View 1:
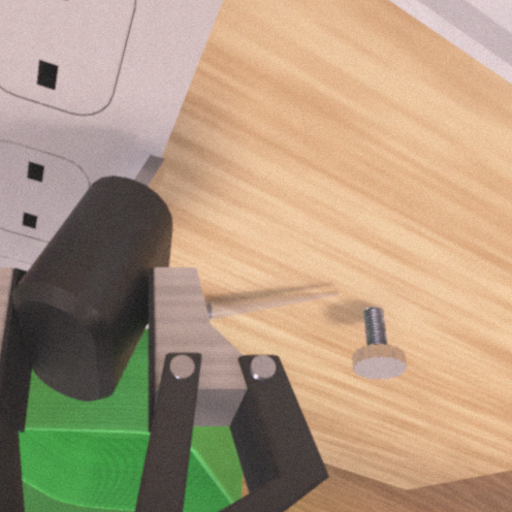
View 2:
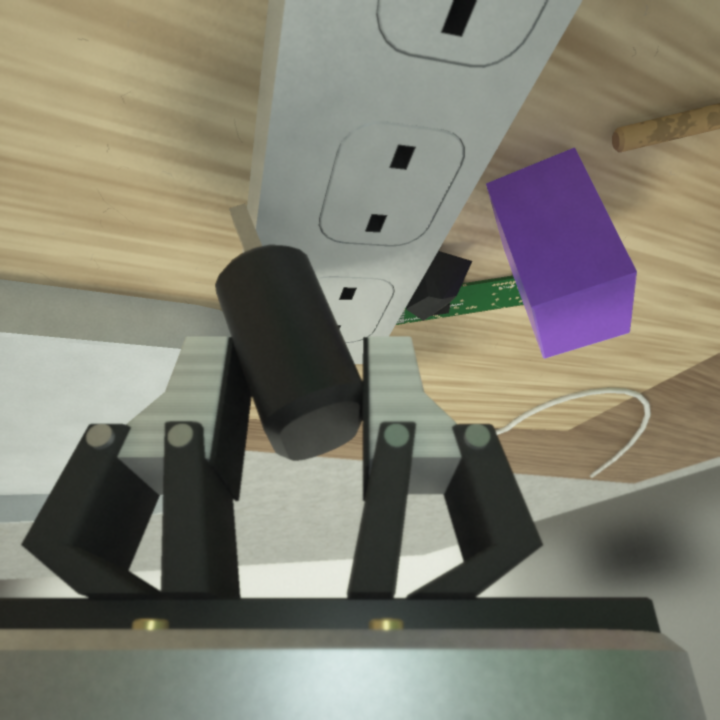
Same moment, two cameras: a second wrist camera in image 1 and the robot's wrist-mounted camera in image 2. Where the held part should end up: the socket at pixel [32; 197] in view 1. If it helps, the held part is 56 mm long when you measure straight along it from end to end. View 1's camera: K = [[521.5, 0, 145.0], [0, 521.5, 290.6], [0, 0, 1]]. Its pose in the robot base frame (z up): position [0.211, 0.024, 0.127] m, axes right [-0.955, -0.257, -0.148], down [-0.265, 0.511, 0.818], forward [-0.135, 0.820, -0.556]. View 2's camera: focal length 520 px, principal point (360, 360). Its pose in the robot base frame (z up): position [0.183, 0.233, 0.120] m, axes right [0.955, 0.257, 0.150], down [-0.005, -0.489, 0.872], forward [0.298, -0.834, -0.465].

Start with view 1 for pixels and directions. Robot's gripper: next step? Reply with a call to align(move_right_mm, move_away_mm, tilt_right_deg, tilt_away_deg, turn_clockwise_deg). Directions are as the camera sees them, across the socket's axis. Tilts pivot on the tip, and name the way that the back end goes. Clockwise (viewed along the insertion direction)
align(-33.7, 18.4, 15, 1, 15)
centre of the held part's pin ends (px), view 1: (156, 198)
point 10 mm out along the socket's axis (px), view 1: (23, 222)
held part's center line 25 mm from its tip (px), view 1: (119, 259)
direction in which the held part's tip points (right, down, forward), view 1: [0.38, -0.71, 0.59]
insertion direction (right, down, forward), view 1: [0.15, -0.82, 0.56]
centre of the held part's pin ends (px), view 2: (246, 240)
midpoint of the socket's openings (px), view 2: (388, 192)
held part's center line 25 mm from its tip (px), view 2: (277, 320)
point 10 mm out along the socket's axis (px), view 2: (395, 222)
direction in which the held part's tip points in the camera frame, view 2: [-0.38, -0.85, 0.36]
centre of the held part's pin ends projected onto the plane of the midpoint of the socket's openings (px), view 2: (246, 232)
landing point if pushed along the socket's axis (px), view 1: (157, 190)
